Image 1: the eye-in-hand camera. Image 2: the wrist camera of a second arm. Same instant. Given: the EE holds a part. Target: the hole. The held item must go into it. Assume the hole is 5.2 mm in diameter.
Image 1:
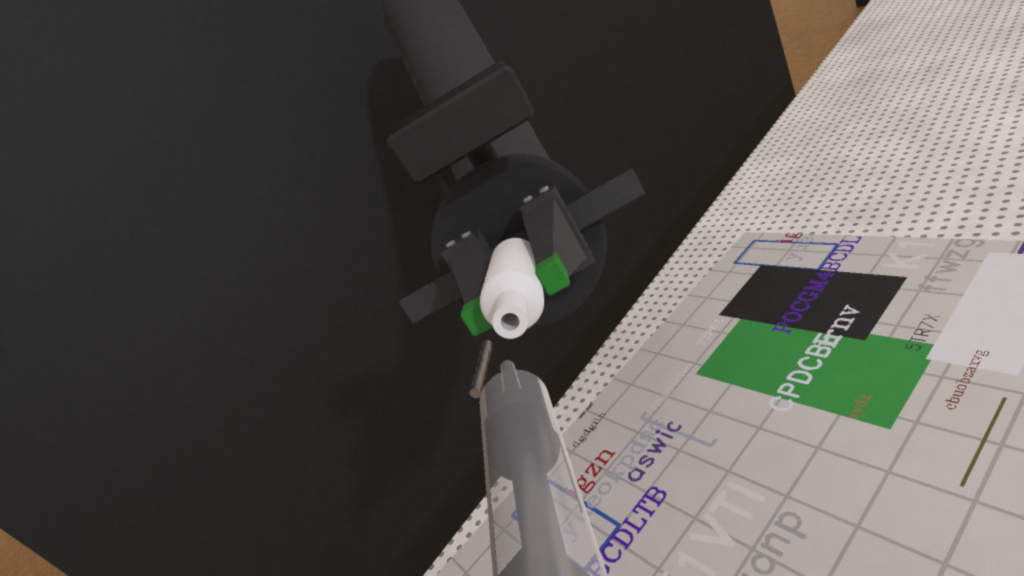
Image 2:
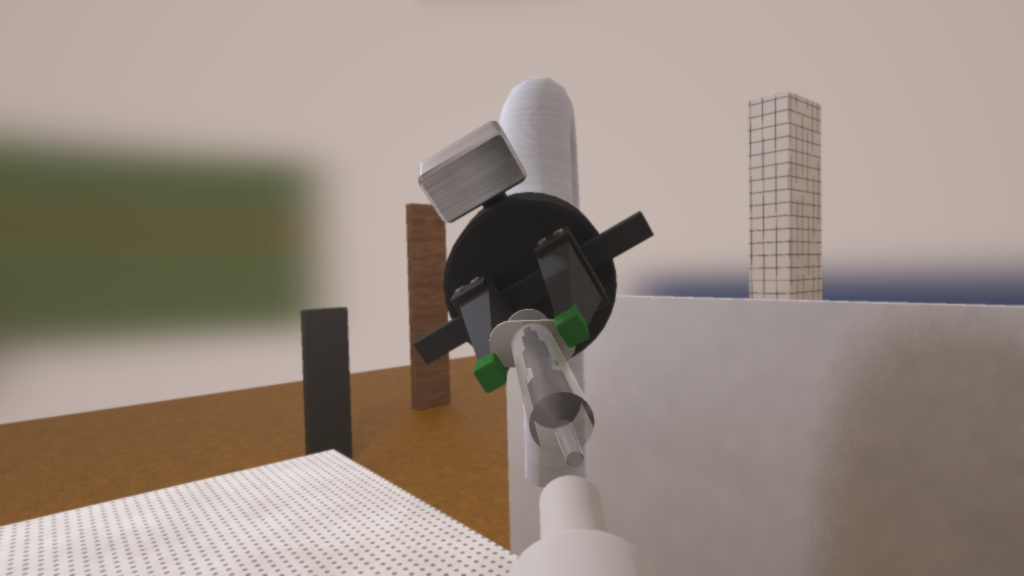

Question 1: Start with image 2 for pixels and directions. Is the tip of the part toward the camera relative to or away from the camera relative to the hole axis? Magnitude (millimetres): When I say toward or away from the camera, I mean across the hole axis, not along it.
Away, 4.6 mm
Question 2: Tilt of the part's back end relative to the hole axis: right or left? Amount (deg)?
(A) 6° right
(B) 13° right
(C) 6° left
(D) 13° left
C
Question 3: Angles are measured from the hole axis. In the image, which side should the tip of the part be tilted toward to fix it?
Left
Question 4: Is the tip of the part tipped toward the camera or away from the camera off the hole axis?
Toward
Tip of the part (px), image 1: [507, 366]
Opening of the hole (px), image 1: [510, 321]
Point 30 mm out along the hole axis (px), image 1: [506, 365]
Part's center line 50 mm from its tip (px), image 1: [534, 502]
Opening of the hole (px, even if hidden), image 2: [570, 502]
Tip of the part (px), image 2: [575, 459]
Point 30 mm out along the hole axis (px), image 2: [559, 413]
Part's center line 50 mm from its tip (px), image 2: [544, 376]
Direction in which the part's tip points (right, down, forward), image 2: [0.06, 0.17, -0.98]
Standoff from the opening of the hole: 19.4 mm
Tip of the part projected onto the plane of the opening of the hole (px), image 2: [585, 526]
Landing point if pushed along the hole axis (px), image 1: [509, 338]
